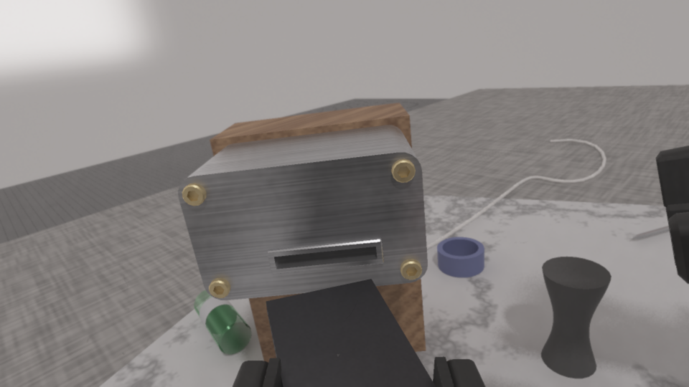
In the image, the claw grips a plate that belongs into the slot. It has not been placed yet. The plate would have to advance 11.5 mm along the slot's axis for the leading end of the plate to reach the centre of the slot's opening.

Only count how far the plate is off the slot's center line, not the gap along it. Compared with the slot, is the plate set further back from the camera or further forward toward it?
Further back
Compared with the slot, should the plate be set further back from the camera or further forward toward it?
Further forward
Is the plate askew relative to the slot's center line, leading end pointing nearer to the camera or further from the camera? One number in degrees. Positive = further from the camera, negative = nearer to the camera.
-3
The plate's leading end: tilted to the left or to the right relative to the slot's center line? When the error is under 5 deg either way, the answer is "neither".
Left
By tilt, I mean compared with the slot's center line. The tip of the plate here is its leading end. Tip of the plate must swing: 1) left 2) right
2
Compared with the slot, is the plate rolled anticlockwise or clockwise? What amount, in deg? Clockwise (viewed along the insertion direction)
6 deg clockwise
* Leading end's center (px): (320, 294)
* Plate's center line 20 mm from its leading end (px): (340, 345)
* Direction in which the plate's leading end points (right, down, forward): [-0.30, -0.41, 0.86]
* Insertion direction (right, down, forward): [0.02, -0.34, 0.94]
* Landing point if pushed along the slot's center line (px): (323, 273)
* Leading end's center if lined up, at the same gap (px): (322, 278)
